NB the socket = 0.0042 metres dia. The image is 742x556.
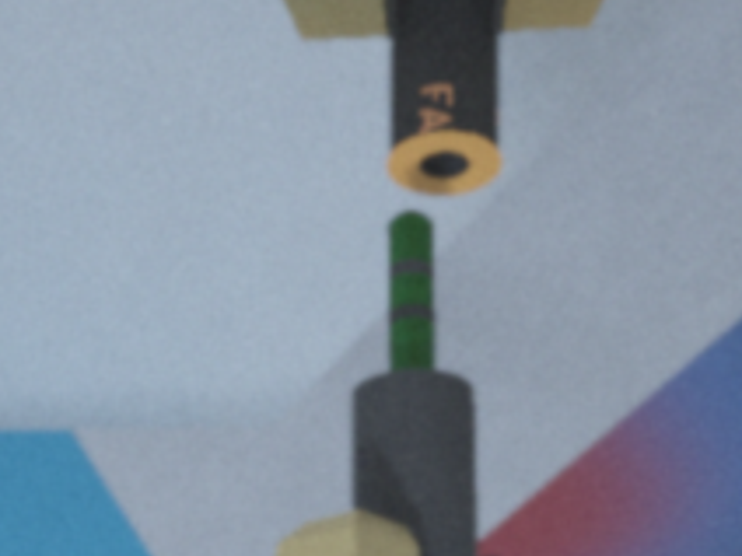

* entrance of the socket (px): (444, 164)
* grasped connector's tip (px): (410, 218)
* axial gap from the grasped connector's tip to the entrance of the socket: 8.0 mm
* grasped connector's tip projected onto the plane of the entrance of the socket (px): (411, 118)
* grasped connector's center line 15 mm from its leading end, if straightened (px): (408, 409)
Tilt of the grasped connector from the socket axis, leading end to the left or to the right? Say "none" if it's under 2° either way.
none
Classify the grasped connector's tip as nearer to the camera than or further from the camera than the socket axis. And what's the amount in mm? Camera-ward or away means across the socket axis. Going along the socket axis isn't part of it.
6.5 mm nearer
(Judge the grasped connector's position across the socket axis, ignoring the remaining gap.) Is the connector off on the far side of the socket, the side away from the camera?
No
